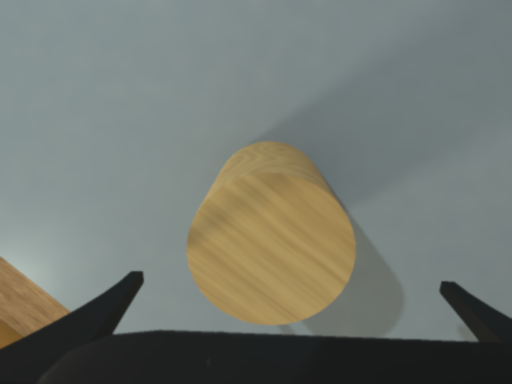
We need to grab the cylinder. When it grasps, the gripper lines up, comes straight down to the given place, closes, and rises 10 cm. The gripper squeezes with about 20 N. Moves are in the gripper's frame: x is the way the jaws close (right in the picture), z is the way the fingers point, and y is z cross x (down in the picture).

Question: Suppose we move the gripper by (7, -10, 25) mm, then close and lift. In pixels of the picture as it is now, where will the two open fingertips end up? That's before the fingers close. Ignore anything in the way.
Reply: (178, 223) and (429, 230)

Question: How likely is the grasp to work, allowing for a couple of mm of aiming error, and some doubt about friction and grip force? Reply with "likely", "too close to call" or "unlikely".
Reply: likely

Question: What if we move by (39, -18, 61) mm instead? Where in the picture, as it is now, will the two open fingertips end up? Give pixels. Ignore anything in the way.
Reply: (256, 184) and (462, 189)

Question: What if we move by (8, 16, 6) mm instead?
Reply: (173, 303) and (446, 313)
